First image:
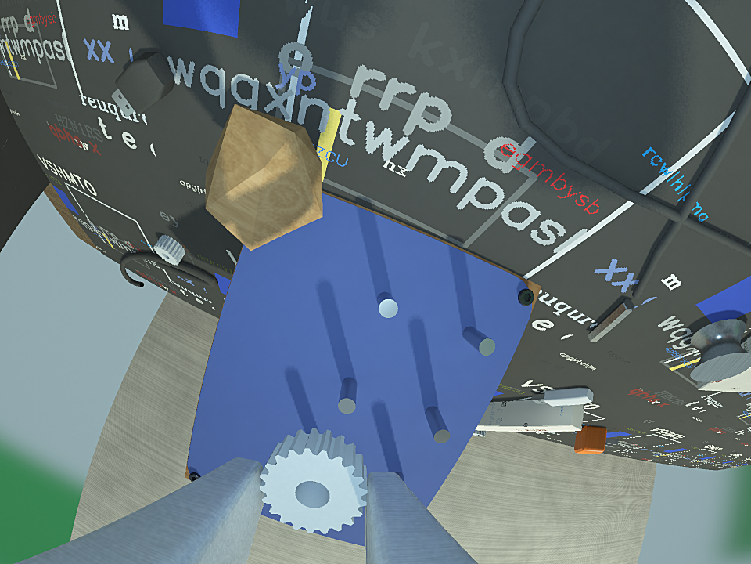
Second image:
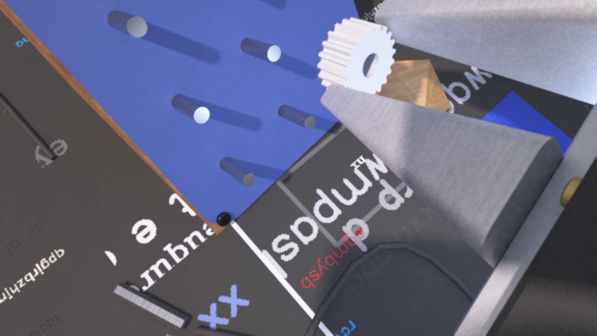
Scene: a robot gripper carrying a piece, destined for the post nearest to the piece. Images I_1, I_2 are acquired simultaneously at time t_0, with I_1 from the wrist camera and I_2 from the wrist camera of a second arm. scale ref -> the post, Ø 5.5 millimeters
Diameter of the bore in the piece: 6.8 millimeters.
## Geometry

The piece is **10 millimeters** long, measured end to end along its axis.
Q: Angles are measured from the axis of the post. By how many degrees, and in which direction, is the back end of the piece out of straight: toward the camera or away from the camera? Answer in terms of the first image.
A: 7°, toward the camera
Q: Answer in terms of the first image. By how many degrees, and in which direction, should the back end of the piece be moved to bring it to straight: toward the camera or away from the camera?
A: 7°, away from the camera
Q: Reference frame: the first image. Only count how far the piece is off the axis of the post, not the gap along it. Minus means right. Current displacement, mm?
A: 5 mm
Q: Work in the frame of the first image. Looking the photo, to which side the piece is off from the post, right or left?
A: Left
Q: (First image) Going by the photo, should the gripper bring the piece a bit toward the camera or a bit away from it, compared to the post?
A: A bit toward the camera, 2 mm.
